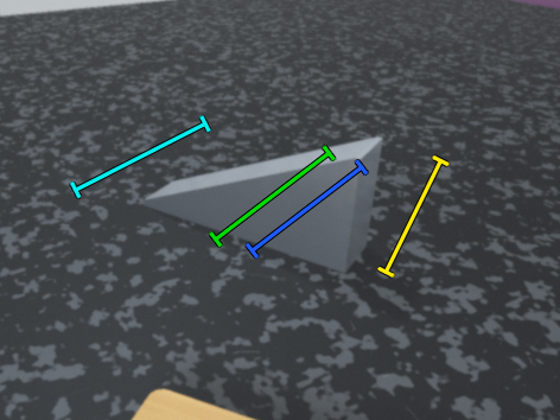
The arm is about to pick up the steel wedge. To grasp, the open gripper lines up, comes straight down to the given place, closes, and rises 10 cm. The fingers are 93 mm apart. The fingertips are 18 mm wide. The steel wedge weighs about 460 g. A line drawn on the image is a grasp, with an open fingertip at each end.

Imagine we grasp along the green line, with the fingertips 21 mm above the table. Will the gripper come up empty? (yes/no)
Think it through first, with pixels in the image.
Open fingertips: [215, 239] and [328, 153]
Way in: clear.
The fingers overlap it by 16 mm from their tips.
Width at the pads: 22 mm
Once gripped, the pads press on it head-on.
Weight: about 460 g
Center of mass: [280, 200], 0 mm horizontally from the middle of where it's gripped
The pads can hold that.
Answer: no
